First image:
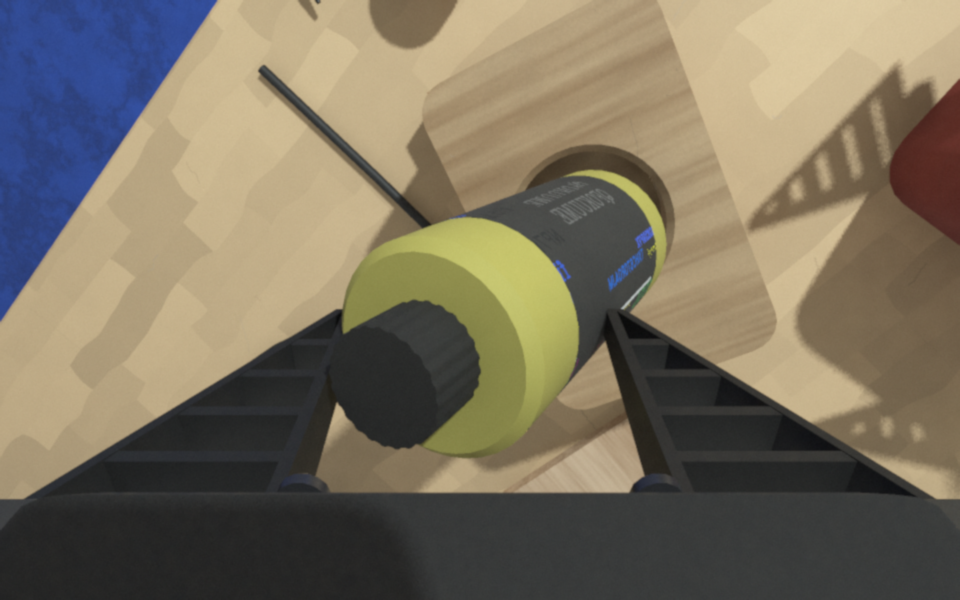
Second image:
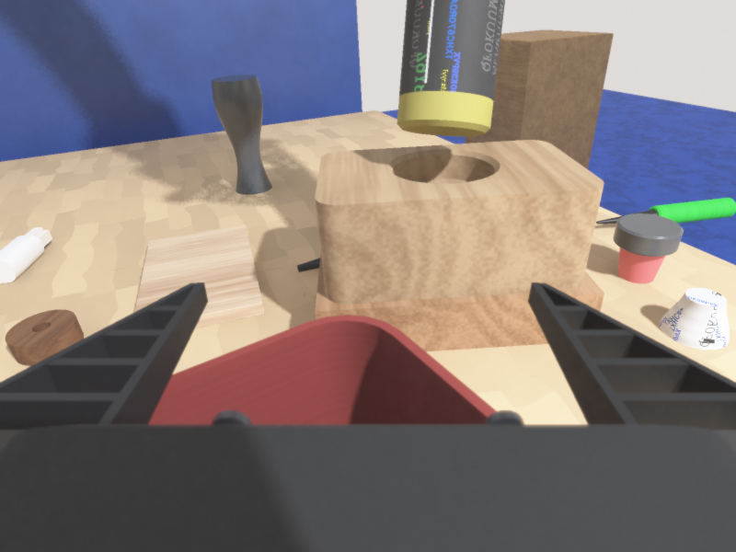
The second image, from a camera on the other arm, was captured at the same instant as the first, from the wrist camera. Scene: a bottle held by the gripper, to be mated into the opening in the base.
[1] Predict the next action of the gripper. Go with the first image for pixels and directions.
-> Tilt the bottle's back end 21° to the right, pivoting on its leading end. Then guide it straight in.
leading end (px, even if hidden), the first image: (595, 241)
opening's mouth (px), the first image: (589, 229)
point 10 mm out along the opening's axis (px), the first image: (590, 236)
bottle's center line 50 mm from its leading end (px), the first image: (513, 297)
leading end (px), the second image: (442, 131)
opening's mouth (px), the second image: (443, 164)
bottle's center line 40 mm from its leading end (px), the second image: (452, 26)
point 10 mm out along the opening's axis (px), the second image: (443, 141)
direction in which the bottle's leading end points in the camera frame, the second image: [-0.07, 0.98, 0.19]
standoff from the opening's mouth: 0.0143 m
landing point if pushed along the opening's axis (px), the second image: (441, 165)
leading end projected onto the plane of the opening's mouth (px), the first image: (593, 230)
